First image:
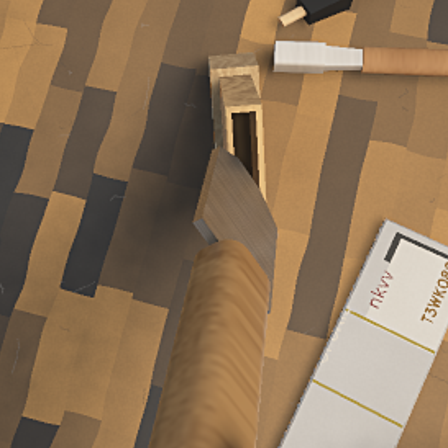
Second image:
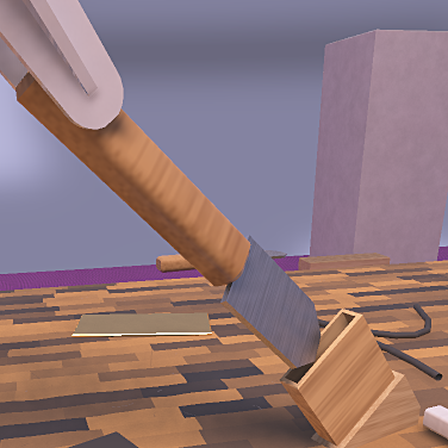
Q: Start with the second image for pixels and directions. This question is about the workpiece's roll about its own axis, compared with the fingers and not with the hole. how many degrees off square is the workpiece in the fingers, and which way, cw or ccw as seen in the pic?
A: 29° ccw
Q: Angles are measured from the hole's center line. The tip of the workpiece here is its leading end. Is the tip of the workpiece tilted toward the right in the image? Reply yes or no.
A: yes
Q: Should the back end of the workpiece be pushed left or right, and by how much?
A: Right, 11°
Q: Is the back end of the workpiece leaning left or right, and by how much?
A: Left, 11°
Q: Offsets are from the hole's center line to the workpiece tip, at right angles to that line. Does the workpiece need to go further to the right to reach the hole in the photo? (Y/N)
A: Y
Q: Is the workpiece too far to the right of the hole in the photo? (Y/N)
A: N
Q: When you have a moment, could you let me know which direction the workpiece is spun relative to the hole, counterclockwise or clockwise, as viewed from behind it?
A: Counterclockwise
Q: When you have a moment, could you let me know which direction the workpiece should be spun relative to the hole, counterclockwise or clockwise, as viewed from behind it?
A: Clockwise
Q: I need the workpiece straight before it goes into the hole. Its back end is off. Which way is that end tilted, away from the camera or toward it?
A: Away from the camera.
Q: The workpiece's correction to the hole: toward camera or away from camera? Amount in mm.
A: Away from camera, 0.8 mm.
